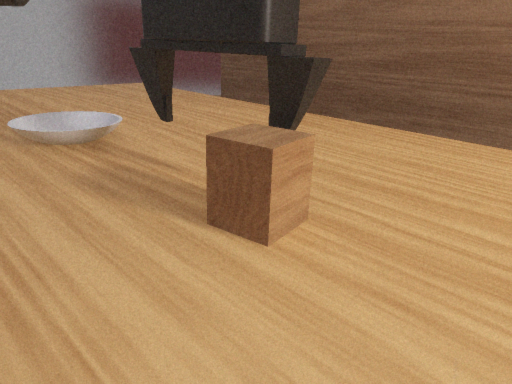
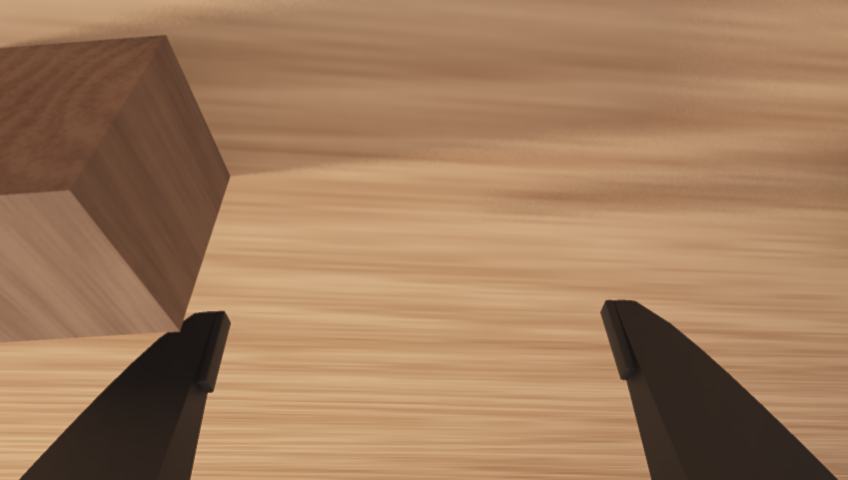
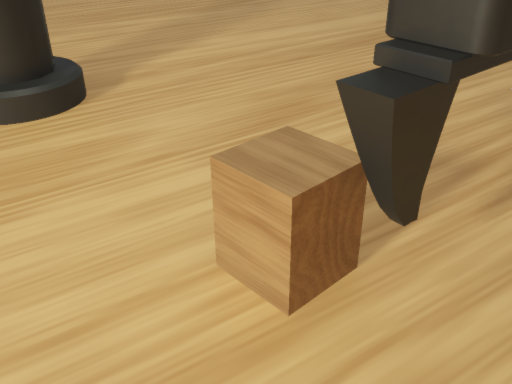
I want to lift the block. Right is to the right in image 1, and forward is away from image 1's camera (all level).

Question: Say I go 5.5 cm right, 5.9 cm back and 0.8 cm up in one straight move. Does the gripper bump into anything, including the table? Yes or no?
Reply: No
